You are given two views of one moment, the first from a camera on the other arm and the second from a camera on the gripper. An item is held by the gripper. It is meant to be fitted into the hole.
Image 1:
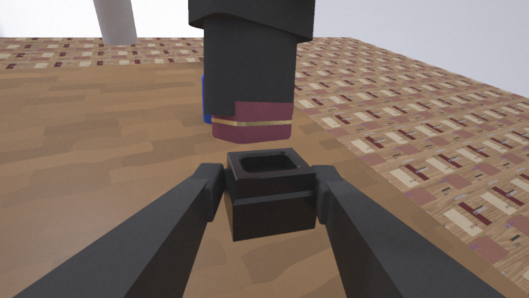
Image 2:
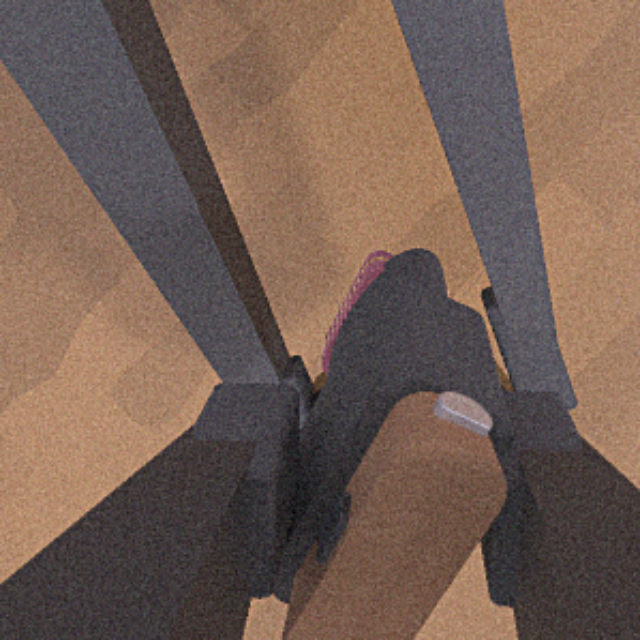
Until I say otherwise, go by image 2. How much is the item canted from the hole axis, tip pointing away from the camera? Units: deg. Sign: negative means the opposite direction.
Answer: -10
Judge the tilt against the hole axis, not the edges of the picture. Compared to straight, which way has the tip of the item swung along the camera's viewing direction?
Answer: Toward the camera
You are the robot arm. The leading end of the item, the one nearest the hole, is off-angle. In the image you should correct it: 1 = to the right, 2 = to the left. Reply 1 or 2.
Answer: 1
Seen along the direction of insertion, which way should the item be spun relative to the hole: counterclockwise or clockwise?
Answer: It should be spun clockwise.
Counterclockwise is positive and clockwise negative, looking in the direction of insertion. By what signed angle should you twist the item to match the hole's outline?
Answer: -26°
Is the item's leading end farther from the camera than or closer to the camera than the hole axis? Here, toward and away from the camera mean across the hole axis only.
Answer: closer
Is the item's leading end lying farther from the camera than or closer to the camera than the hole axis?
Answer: closer
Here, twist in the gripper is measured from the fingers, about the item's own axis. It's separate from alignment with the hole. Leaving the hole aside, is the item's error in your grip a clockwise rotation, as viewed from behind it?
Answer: Yes
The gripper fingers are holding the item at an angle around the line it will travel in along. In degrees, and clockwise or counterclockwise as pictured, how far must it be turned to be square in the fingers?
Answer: 25 degrees, counterclockwise
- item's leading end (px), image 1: (252, 137)
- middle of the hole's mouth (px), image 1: (268, 161)
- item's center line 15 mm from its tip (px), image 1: (254, 76)
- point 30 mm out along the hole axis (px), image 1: (272, 75)
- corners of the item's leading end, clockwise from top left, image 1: (210, 136), (261, 132), (292, 138), (239, 144)
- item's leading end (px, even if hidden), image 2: (385, 312)
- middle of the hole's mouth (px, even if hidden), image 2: (412, 424)
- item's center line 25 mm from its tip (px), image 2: (385, 393)
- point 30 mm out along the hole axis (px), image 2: (405, 497)
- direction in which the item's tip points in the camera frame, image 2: [0.02, -0.41, 0.91]
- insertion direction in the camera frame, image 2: [0.08, -0.23, 0.97]
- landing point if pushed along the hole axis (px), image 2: (392, 290)
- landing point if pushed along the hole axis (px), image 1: (251, 195)
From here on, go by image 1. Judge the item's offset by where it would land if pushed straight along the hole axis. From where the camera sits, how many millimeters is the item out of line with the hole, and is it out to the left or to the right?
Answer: 5.0 mm, to the left
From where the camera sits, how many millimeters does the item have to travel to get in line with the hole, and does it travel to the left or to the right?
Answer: 5.0 mm, to the right
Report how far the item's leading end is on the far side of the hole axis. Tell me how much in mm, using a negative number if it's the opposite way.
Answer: -22.9
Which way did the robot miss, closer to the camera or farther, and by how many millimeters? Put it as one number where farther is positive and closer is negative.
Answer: -22.9 mm
